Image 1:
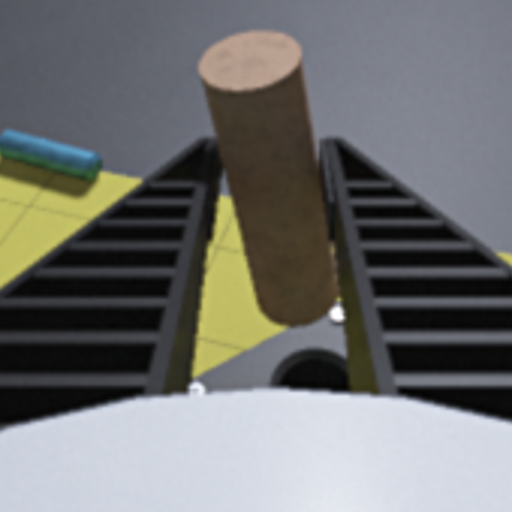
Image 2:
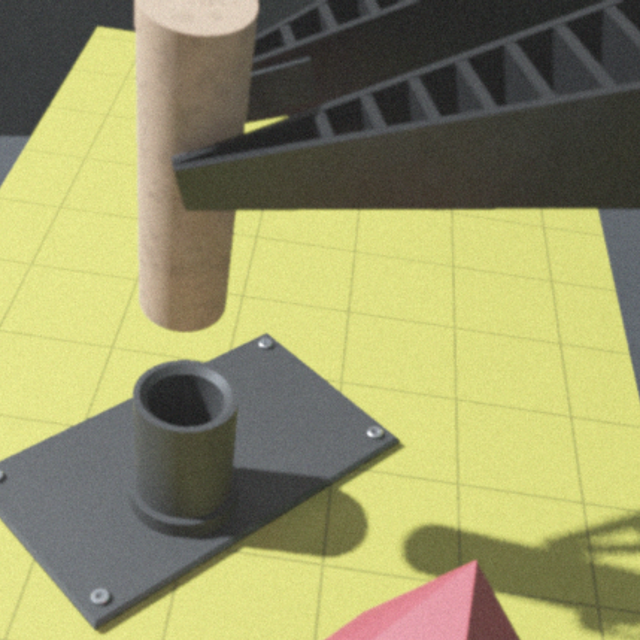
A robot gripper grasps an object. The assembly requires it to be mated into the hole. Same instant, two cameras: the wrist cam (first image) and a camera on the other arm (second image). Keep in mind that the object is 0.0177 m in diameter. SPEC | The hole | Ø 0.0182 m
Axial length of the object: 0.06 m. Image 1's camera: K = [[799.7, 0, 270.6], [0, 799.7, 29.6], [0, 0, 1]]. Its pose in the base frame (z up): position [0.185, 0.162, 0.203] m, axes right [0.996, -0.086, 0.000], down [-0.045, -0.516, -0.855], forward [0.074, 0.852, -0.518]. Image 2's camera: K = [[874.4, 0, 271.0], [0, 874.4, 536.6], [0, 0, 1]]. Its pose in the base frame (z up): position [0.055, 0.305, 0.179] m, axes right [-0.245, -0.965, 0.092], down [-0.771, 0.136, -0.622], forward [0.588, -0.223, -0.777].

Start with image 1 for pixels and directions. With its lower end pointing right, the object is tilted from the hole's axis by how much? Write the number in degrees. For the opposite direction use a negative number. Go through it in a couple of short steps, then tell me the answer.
Lower end at (297, 292)
50 mm back along its center line: (258, 103)
If it were straight, that would be at (302, 99)
The difference has a component of 43.0 px left
At about 5.61 px/mm, that's 43.0 / 5.61 = 7.7 mm
Its top leans asin(7.7 / 50) = 9° that way, so its lower end points right
So: 9

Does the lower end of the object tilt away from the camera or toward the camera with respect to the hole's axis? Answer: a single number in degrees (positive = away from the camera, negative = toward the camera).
1

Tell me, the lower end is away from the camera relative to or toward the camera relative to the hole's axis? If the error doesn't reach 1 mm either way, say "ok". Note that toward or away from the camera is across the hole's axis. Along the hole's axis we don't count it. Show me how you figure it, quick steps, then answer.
Image 1: lower end at (297, 292), hole at (316, 388)
Image 2: lower end at (182, 299), hole at (185, 394)
Let g be the gap along the axis, d the offset away from image 1's camera, and s the offset to the right in image 1
s ≈ -5.0 mm
In image 1 it looks 18.2 mm out along the axis: 0.57 g + 0.82 d + 0.02 s = 18.2
In image 2 it looks 18.9 mm out along the axis: 0.74 g - 0.03 d + 0.67 s = 18.9
Solving: g = 30.1 mm, d = 1.4 mm
So: Away

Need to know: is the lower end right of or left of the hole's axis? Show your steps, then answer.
Lower end at (297, 292), hole at (316, 388)
Gap along the axis ≈ 30.2 mm
Pushed straight in, it lands at (295, 382)
Its miss has a component of 22.0 px left
Scale that way ≈ 4.38 px/mm
Offset = 22.0 / 4.38 = 5.0 mm
So: Left
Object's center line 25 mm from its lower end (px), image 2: (187, 197)
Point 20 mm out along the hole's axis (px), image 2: (187, 325)
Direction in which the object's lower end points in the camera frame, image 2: [-0.12, 0.50, 0.86]
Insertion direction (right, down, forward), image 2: [-0.09, 0.62, 0.78]
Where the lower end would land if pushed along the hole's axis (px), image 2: (181, 409)

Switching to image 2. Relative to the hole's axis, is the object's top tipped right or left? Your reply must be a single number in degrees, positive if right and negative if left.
1
